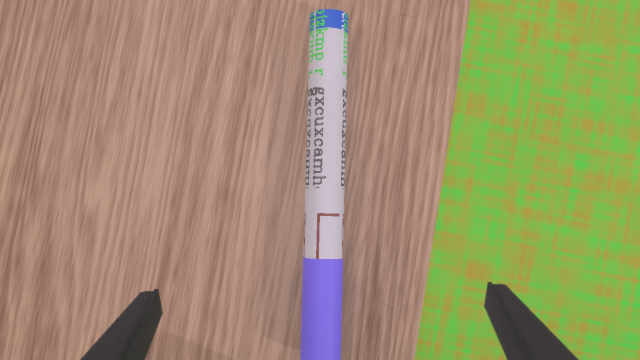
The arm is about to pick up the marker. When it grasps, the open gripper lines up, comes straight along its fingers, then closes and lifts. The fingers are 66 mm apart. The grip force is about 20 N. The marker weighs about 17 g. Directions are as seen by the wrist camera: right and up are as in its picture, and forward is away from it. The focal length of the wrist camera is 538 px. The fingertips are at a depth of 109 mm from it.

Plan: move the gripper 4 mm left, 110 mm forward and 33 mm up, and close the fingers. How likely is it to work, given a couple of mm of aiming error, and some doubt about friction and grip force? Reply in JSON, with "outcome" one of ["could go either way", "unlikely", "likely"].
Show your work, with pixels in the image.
Open fingertips: (230, 159) and (391, 156)
Their height above the table: 9 mm
Way in: clear.
The fingers overlap it by 10 mm from their tips.
Width at the pads: 15 mm
Once gripped, the pads press on it head-on.
Weight: about 17 g
Center of mass: (324, 184)
The pads can hold that.
Answer: {"outcome": "likely"}
